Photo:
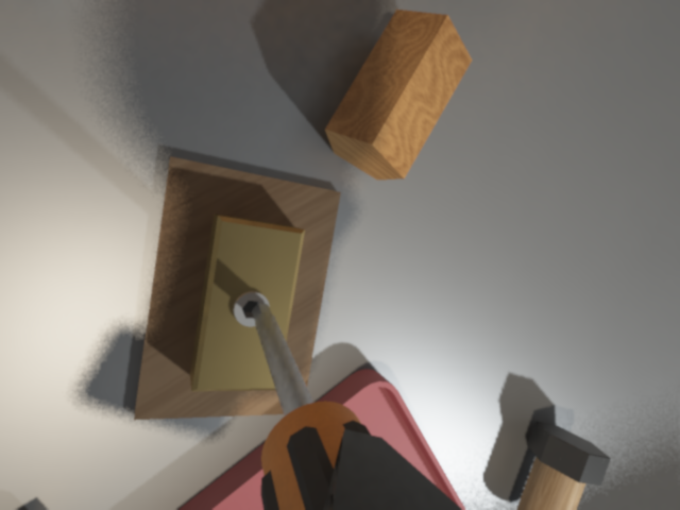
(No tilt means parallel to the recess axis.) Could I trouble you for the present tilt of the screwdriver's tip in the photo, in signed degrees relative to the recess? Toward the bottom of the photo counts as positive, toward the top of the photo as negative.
-5°
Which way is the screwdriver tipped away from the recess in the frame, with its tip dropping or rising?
rising
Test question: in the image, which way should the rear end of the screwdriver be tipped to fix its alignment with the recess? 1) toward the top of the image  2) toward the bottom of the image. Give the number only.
1
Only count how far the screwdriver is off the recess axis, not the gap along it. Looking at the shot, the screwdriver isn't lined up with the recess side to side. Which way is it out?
Right
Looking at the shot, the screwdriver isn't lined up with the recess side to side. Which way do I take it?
Left
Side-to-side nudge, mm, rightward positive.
-3 mm
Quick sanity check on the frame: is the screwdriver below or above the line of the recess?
Below
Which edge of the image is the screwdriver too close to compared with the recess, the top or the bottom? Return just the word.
bottom
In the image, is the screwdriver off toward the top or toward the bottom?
Bottom
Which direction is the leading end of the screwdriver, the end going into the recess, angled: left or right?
right
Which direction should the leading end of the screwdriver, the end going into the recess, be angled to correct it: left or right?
left
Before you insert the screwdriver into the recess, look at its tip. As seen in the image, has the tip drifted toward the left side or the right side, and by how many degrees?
The right side, 4 degrees
